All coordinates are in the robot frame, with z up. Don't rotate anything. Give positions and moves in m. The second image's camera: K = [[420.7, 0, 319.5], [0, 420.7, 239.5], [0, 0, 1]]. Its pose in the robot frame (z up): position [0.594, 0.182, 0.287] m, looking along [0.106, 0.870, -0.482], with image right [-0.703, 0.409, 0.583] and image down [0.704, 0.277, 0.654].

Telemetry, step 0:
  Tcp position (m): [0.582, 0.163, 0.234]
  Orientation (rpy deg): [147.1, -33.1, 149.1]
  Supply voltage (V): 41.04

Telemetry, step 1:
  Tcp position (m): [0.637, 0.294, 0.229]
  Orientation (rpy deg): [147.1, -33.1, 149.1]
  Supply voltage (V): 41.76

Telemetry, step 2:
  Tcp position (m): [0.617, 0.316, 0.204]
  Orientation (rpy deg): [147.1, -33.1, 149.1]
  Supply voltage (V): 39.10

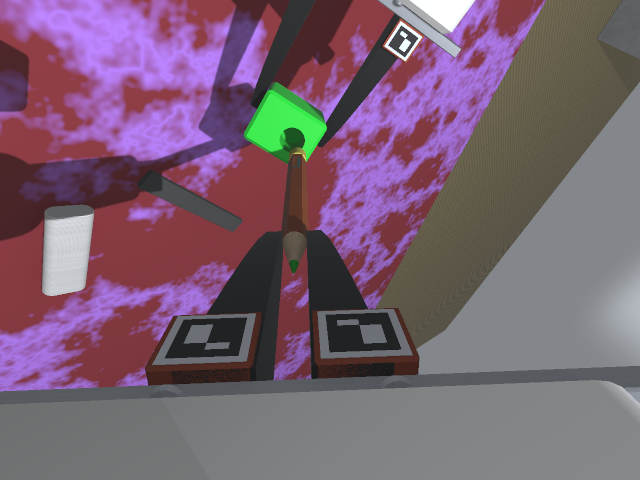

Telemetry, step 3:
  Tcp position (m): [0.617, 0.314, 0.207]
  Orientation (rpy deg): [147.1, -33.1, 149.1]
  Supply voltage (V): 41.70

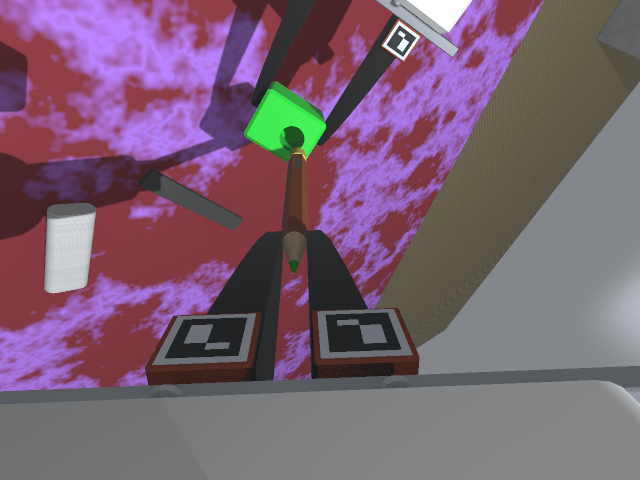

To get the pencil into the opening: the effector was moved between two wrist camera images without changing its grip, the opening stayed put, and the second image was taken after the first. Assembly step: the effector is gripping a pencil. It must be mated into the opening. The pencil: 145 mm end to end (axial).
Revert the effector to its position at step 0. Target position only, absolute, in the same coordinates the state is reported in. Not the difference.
[0.582, 0.163, 0.234]
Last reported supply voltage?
41.70 V
